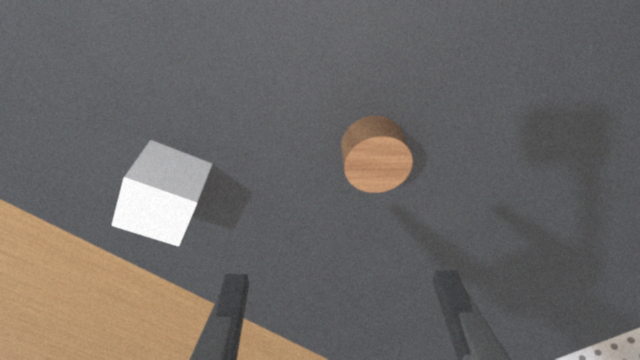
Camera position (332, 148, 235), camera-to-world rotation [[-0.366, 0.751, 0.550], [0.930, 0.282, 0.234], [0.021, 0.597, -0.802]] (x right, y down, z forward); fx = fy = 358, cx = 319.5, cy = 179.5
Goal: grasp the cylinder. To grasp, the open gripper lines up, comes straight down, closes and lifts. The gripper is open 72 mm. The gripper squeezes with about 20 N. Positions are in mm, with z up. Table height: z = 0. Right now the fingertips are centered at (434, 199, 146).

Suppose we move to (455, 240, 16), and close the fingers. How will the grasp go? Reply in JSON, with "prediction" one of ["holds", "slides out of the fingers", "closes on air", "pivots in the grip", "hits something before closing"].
{"prediction": "holds"}

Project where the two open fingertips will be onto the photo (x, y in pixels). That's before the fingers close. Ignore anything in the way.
(319, 163) and (417, 162)

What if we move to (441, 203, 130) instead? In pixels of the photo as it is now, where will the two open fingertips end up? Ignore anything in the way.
(258, 259) and (422, 257)

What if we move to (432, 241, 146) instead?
(349, 297) and (522, 294)
